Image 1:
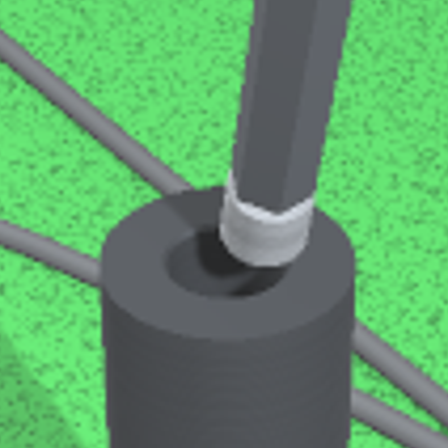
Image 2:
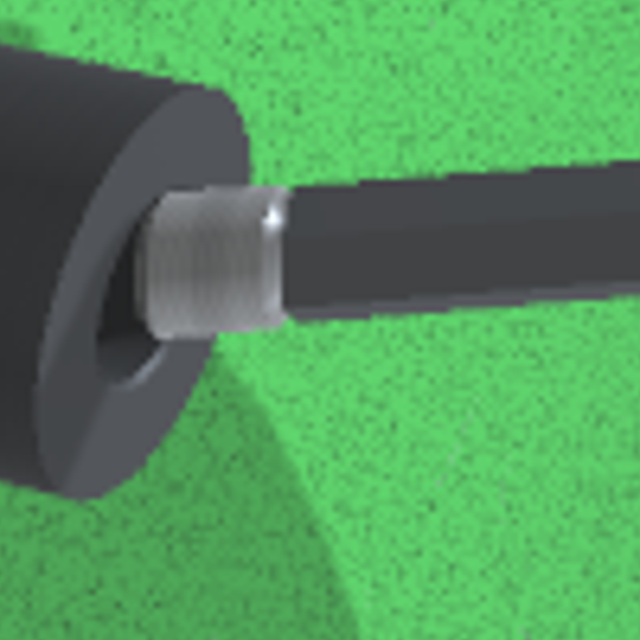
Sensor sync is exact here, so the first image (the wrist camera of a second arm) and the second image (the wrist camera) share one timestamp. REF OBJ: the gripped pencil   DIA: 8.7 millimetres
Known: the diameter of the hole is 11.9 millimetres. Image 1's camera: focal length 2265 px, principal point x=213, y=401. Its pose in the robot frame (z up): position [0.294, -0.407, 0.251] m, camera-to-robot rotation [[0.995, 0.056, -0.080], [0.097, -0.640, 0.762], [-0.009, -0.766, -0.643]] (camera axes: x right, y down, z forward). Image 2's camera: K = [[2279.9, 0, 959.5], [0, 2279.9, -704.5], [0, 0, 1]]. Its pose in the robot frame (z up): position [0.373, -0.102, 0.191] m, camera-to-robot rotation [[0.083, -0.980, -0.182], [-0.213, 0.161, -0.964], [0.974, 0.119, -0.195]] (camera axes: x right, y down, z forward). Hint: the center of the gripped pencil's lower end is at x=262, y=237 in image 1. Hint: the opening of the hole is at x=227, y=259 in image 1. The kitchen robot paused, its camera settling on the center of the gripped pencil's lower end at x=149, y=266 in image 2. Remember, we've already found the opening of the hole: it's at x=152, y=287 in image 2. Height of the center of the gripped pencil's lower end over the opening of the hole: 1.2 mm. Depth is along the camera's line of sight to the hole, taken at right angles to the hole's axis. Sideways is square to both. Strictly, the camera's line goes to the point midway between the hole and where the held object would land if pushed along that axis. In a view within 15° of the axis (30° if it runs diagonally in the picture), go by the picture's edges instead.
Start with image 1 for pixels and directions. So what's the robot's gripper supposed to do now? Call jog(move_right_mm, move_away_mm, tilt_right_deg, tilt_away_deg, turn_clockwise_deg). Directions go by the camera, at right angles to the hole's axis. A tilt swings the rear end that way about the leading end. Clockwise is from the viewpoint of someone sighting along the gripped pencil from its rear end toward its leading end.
jog(-3.5, -2.1, -5, 17, 0)
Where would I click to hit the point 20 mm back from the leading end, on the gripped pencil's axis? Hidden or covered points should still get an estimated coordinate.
x=284, y=107
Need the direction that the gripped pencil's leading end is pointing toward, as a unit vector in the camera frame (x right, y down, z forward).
[-0.08, 0.54, 0.84]
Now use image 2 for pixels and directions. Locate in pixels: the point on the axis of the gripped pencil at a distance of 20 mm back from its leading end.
x=461, y=241
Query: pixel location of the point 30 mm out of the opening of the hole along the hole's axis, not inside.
x=578, y=383
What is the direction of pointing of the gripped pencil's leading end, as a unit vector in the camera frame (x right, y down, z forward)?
[-1.00, 0.05, -0.07]
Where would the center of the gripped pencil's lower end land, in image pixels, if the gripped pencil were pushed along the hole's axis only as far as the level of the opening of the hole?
x=132, y=262
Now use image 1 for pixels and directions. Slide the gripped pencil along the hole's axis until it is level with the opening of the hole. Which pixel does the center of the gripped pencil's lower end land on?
x=262, y=246
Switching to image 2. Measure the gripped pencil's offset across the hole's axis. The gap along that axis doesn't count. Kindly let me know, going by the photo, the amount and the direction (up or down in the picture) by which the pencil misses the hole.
Up, 1.2 mm
